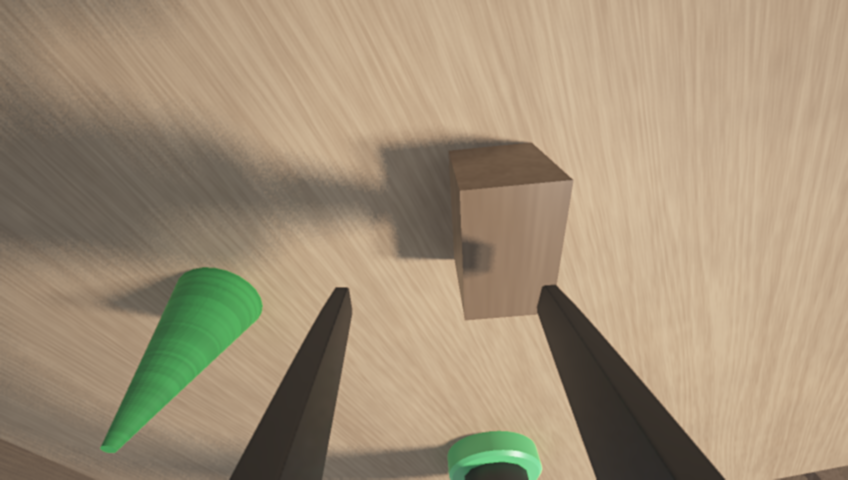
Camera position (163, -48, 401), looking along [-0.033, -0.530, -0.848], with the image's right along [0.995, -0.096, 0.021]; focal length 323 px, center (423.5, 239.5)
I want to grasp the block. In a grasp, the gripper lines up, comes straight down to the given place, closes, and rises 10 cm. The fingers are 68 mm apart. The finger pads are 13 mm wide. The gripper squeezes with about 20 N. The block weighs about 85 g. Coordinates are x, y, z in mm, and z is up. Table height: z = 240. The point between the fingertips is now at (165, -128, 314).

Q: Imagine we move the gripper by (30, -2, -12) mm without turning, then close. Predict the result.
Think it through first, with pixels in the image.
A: Open fingertips: (433, 275) and (605, 273)
Their height above the table: 61 mm
Way in: clear.
Between the pads: nothing. They close 11 mm short of it.
Answer: The fingers miss it, and close on air.
